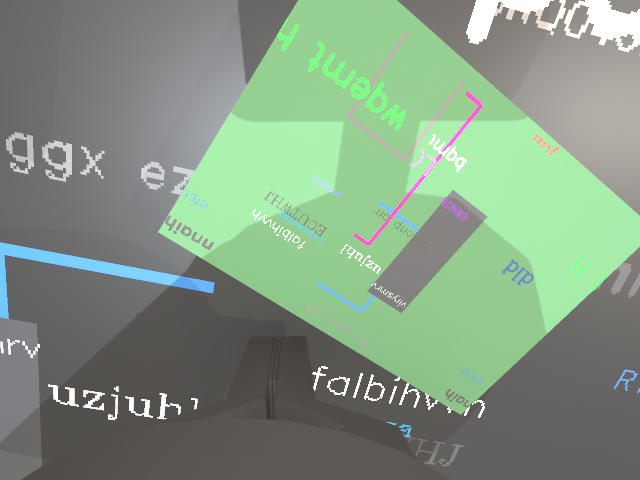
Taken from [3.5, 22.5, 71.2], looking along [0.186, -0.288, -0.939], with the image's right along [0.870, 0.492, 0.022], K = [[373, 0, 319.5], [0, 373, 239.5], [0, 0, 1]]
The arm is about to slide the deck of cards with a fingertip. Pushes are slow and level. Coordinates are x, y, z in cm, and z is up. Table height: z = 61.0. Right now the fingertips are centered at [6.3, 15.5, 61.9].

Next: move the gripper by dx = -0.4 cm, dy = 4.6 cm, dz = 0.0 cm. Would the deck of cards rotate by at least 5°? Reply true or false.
true

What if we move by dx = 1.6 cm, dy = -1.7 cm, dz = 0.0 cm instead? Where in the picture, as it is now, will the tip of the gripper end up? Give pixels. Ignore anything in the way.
[299, 423]
